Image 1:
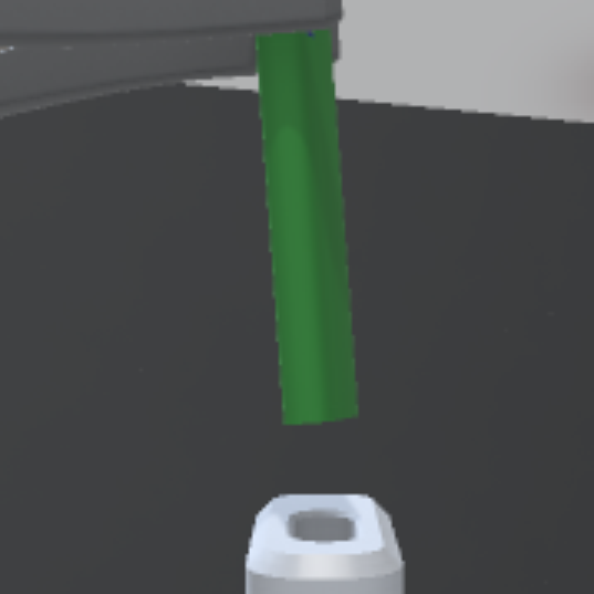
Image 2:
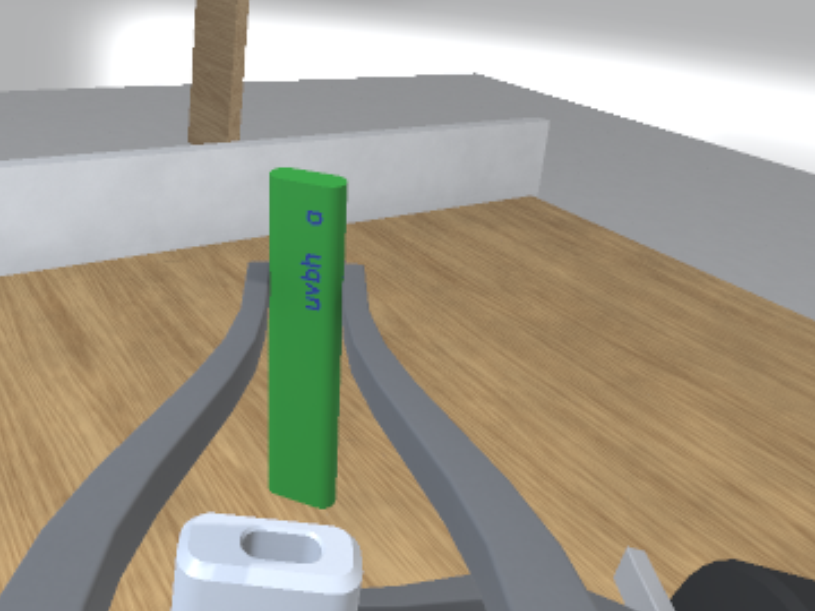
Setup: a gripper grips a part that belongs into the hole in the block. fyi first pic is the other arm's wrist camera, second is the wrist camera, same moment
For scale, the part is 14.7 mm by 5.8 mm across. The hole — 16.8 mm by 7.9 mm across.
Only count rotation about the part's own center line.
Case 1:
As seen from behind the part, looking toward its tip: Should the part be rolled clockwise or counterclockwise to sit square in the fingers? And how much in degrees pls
Counterclockwise, 21°
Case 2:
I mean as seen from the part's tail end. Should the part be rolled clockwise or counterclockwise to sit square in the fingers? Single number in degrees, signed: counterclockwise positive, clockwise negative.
+21
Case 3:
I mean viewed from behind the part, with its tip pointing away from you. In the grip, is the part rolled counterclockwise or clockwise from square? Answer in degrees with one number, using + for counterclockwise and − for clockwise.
-21
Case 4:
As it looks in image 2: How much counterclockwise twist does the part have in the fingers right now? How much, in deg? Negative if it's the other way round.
-21
